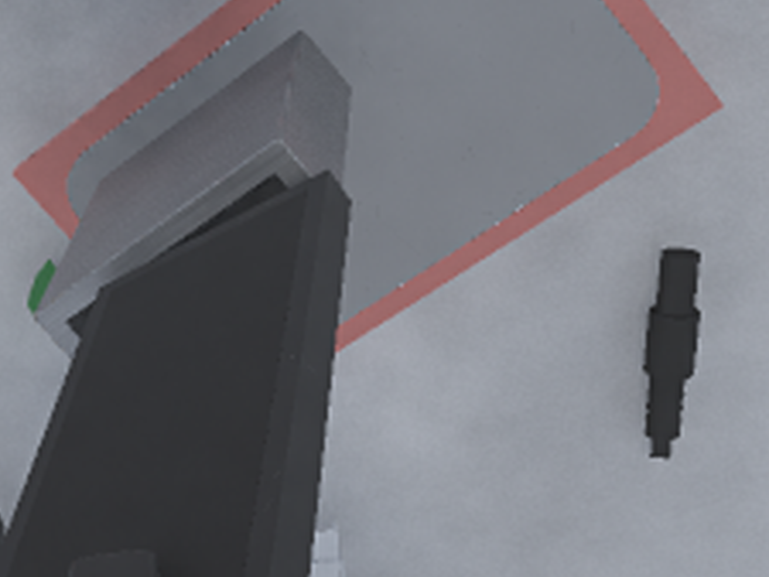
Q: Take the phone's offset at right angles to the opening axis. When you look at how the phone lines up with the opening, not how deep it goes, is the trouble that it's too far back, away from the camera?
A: No

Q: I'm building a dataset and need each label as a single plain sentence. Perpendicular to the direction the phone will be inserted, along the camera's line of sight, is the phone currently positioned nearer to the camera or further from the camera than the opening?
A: It is positioned nearer to the camera.

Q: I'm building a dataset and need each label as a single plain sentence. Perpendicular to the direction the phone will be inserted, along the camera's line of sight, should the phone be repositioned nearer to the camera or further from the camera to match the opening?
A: It should be repositioned further from the camera.

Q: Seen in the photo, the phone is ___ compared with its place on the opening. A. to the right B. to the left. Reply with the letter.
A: A

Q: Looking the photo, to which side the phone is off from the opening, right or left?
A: Right

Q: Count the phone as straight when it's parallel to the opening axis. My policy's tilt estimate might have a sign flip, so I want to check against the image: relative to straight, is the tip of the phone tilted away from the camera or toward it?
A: The tip is tilted toward the camera.

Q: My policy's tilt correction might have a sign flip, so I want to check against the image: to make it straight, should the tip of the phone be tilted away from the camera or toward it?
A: The tip should be tilted away from the camera.

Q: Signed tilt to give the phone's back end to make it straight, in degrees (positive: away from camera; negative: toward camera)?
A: -6°

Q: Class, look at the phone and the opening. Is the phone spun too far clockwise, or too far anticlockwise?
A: clockwise

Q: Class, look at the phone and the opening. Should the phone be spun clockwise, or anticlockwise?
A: anticlockwise

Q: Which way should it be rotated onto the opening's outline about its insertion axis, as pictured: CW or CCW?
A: CCW
